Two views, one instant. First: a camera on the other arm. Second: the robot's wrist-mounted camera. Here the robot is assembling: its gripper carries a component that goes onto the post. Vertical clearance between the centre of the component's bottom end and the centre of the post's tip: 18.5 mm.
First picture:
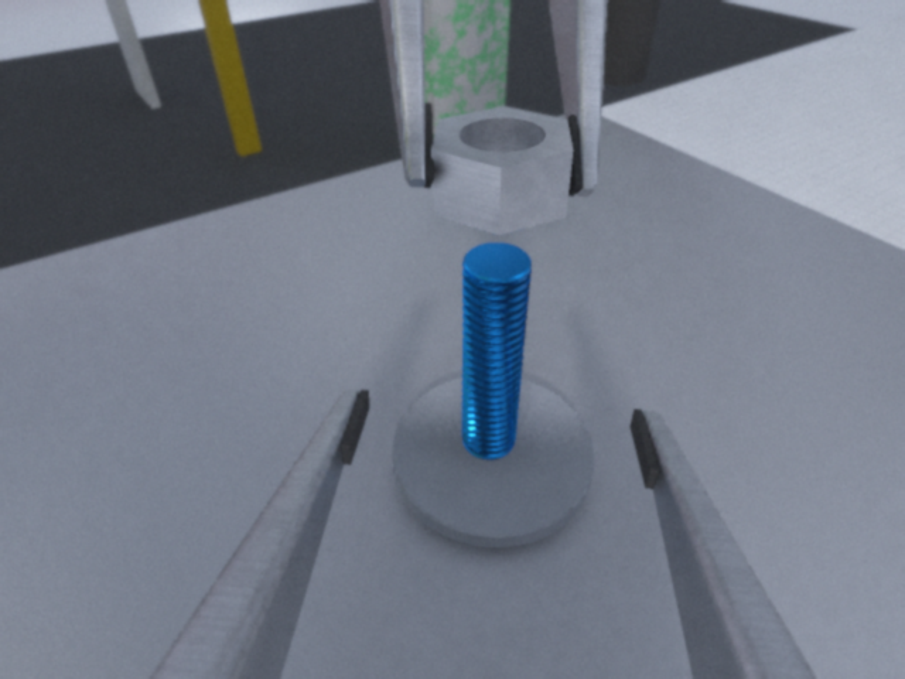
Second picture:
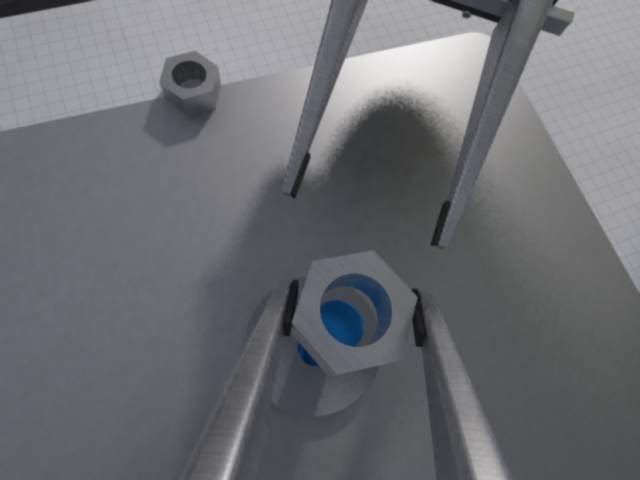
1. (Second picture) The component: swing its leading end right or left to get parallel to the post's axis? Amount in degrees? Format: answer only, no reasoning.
1 degree right
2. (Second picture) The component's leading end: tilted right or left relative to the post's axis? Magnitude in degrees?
1 degree left
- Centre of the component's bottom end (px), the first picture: (500, 198)
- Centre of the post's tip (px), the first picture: (497, 259)
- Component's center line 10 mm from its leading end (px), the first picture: (501, 161)
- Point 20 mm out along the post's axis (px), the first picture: (500, 193)
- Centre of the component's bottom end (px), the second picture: (345, 318)
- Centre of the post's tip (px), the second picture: (337, 326)
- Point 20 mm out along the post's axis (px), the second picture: (346, 317)
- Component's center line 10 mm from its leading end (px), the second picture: (351, 313)
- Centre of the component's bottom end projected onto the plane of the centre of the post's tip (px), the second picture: (337, 326)
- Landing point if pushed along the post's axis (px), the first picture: (497, 259)
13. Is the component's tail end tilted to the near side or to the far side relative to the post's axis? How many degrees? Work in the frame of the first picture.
0 degrees
